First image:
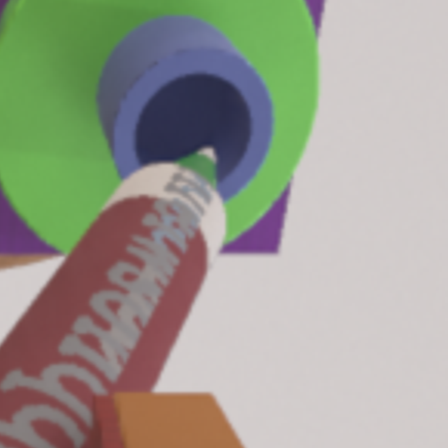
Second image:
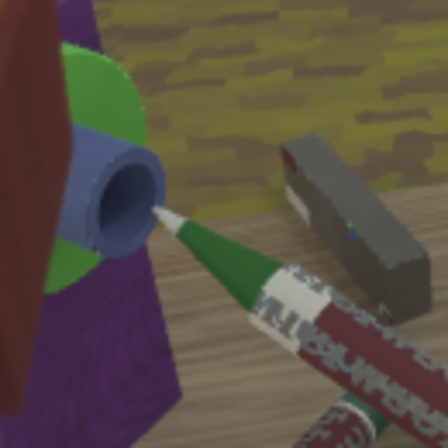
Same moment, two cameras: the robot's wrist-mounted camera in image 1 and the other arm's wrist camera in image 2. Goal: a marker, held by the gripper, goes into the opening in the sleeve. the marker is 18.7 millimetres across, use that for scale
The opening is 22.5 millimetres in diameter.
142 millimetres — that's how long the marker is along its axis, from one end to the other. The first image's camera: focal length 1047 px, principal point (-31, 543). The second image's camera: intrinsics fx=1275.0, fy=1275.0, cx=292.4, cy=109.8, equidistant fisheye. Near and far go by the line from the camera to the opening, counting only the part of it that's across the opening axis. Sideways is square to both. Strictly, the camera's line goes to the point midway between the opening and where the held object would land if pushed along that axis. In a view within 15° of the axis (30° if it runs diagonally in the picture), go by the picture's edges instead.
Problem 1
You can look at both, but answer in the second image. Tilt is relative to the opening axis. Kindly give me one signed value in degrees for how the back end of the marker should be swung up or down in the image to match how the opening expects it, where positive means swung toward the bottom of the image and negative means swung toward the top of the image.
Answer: -13.4°

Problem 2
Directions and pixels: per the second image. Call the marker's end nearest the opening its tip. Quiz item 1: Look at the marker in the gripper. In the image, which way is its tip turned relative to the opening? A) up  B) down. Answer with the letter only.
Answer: A

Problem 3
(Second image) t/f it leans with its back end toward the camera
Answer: false

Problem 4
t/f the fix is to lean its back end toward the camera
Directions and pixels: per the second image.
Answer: true

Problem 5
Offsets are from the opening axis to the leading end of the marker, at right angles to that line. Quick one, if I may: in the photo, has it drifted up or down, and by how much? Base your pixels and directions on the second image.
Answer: Up, 1 mm

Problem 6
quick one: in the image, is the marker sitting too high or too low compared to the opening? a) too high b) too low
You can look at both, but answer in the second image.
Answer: a
